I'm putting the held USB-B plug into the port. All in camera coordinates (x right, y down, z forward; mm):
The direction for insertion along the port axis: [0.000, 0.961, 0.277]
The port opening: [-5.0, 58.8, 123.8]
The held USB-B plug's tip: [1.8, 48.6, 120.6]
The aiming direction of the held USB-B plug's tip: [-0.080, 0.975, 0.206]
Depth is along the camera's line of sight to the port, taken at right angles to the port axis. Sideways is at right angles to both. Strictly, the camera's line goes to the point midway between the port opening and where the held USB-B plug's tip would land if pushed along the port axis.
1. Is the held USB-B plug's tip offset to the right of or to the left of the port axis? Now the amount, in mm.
right, 6.8 mm

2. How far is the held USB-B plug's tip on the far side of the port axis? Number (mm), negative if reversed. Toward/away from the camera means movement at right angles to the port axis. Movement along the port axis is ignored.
-0.4

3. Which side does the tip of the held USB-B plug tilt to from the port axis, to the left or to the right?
left
